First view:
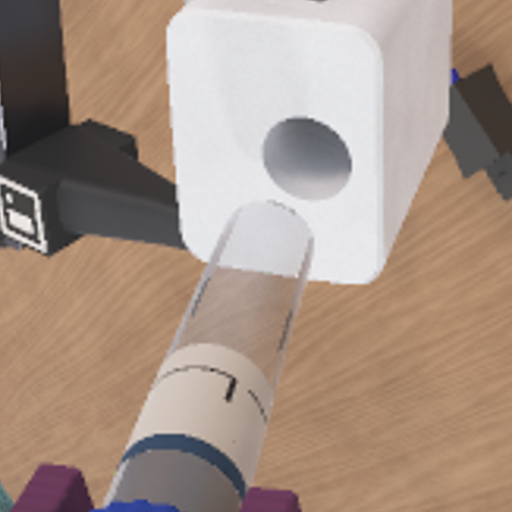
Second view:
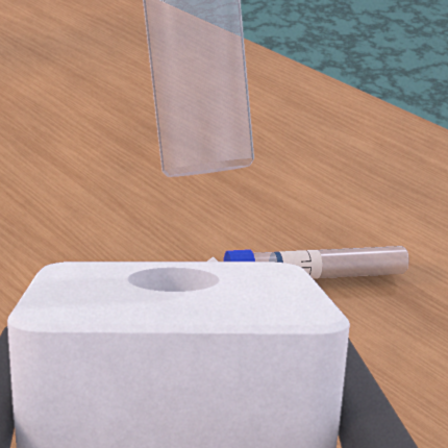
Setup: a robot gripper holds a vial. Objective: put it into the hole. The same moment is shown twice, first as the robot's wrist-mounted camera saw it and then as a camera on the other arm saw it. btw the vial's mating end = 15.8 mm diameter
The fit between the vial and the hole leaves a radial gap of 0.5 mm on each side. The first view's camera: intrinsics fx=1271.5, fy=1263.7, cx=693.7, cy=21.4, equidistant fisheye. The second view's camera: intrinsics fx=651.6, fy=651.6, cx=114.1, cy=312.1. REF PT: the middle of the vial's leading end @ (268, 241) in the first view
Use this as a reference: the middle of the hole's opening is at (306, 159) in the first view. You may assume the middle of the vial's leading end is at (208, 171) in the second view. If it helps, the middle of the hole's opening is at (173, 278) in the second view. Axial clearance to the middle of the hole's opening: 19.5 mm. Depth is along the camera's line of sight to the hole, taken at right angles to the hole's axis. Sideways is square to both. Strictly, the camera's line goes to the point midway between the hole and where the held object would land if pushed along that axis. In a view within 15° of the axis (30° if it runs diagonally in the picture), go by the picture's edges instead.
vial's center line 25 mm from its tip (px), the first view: (243, 311)
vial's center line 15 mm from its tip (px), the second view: (199, 81)
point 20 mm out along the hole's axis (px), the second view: (174, 167)
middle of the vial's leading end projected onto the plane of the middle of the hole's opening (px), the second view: (204, 280)
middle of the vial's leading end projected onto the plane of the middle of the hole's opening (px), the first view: (302, 186)
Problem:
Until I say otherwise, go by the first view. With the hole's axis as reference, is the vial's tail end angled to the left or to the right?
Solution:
right
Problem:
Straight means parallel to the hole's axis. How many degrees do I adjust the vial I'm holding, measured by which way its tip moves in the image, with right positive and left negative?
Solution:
5°
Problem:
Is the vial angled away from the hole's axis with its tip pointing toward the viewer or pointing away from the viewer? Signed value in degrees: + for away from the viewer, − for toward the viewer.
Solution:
11
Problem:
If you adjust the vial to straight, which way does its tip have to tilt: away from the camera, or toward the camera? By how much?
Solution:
Toward the camera, 11 degrees
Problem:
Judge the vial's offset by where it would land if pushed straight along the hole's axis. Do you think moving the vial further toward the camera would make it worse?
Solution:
No
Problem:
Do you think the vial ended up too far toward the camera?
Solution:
No
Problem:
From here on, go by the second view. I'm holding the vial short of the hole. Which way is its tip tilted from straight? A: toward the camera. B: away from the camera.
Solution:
A
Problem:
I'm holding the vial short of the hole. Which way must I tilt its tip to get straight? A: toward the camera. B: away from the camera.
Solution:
B
